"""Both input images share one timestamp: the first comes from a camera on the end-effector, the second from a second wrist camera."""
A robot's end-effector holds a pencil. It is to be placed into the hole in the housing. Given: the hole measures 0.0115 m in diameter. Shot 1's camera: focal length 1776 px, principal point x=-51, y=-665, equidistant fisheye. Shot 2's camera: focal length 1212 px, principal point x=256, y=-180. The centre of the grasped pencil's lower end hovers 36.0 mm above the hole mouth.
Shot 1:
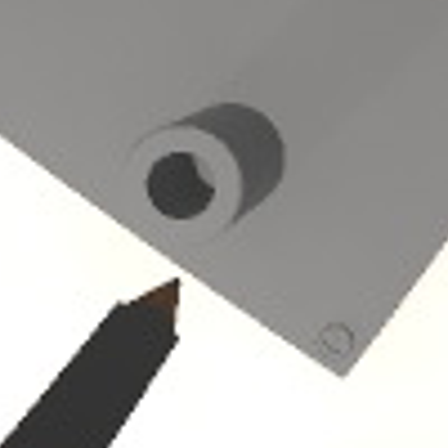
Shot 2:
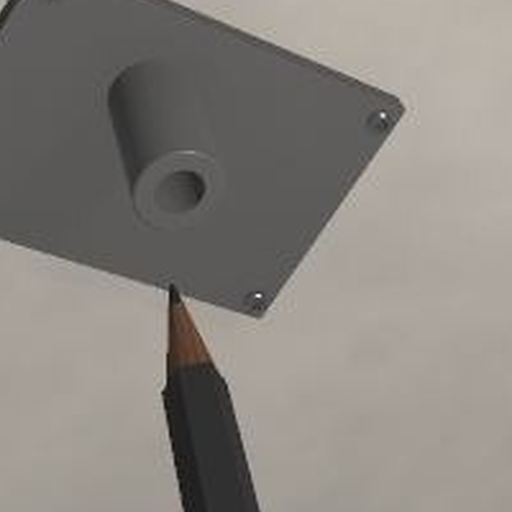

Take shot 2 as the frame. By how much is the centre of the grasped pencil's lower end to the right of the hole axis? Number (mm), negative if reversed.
-6.8

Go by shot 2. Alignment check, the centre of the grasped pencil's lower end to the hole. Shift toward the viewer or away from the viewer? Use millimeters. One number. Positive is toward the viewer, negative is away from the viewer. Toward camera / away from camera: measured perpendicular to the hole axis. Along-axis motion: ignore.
-10.2

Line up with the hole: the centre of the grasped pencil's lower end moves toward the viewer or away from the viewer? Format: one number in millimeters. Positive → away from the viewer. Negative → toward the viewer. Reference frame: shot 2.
10.2

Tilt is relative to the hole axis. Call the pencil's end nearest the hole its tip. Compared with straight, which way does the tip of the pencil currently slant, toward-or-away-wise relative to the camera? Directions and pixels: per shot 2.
Away from the camera

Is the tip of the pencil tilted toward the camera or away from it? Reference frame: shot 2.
away
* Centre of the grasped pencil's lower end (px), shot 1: x=176, y=280
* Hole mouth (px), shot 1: x=180, y=185
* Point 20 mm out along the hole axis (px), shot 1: x=148, y=203
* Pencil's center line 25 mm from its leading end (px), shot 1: x=138, y=334
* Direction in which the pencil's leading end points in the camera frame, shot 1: [0.31, 0.22, 0.92]
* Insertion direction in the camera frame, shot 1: [0.36, 0.31, 0.88]
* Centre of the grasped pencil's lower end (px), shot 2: x=172, y=287
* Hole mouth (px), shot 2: x=179, y=192
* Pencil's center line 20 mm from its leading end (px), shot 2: x=188, y=362
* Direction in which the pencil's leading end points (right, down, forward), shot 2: [-0.21, -0.28, 0.94]
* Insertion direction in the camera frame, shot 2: [-0.26, -0.37, 0.89]
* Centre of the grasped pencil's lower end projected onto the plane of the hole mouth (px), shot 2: x=138, y=166
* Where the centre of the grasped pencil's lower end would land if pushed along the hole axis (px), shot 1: x=231, y=239
